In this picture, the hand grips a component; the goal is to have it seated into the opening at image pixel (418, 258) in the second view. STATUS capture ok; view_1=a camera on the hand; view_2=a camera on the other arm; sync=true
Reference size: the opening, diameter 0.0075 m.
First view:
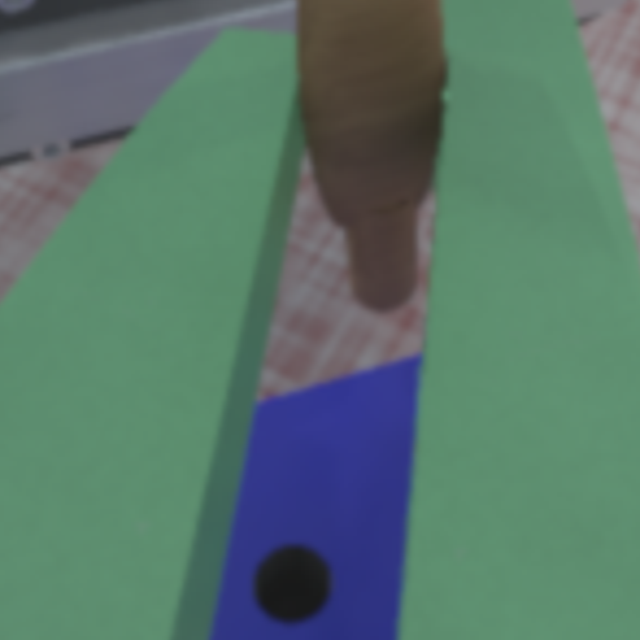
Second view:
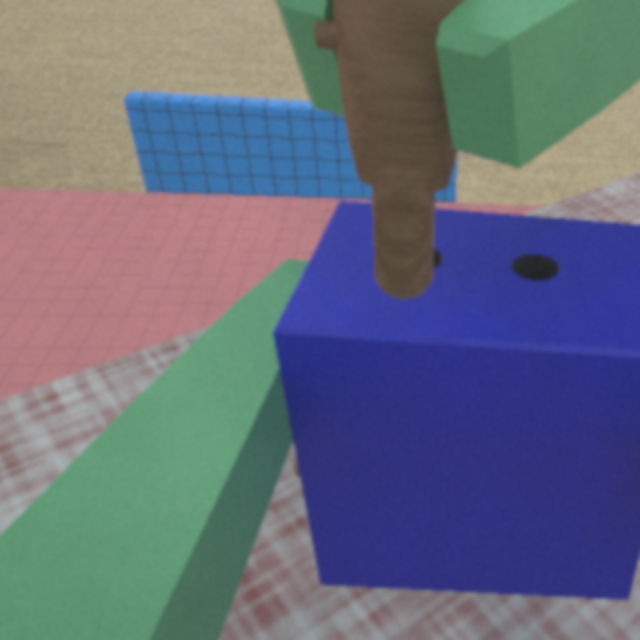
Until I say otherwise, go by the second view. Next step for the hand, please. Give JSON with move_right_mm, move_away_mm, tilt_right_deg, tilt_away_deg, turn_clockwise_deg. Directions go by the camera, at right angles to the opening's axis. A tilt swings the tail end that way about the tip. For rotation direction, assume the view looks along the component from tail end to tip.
{"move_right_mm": 1.9, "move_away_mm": 21.4, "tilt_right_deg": -2, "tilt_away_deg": 4, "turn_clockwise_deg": 0}
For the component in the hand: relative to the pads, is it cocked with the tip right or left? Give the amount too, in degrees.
left, 4 deg
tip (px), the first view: (384, 288)
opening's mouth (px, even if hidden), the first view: (471, 522)
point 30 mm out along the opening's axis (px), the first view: (503, 381)
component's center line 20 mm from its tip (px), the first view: (377, 165)
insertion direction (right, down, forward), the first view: [-0.10, 0.60, 0.79]
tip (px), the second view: (404, 284)
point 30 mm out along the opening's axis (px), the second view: (411, 58)
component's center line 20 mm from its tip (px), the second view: (403, 132)
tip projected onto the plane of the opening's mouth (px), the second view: (407, 350)
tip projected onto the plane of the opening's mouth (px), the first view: (380, 338)
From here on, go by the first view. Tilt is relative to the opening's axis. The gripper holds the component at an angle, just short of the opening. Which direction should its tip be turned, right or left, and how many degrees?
Left, 4 degrees
